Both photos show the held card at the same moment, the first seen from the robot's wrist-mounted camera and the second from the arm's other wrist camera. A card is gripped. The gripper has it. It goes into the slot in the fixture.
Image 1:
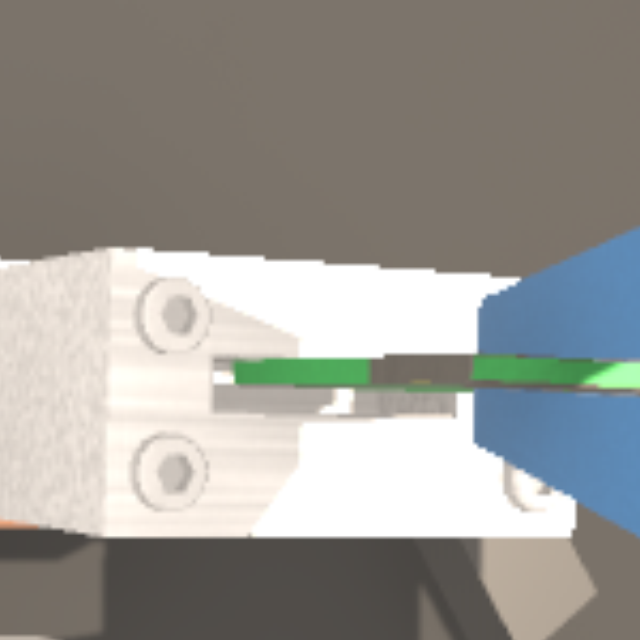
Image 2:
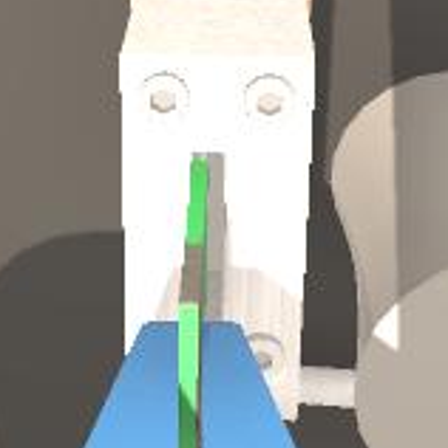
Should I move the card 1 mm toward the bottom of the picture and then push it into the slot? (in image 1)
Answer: Yes. It's already straight, so go ahead.

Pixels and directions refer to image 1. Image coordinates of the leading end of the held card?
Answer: [345, 377]

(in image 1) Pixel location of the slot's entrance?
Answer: [341, 388]

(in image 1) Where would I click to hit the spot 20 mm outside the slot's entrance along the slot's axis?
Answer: [488, 388]

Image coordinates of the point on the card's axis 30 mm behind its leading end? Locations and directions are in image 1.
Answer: [583, 373]

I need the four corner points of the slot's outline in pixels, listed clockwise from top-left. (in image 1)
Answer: [215, 357], [460, 369], [459, 417], [213, 409]

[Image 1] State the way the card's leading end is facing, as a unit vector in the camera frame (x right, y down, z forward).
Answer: [-0.42, 0.03, 0.91]

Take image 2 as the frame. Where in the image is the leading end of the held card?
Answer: [199, 239]

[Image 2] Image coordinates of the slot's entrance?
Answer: [206, 240]

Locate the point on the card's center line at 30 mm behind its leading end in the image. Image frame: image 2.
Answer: [189, 385]

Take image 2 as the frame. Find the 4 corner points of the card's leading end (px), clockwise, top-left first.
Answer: [191, 159], [208, 160], [206, 313], [190, 313]

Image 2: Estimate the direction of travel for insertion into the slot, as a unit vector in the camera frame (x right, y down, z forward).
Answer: [0.06, -0.38, 0.92]

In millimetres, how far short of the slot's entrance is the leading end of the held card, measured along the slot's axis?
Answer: 0 mm

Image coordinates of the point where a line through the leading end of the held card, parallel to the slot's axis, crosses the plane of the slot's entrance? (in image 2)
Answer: [199, 238]

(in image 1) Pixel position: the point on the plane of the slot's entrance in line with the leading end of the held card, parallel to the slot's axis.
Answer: [344, 377]
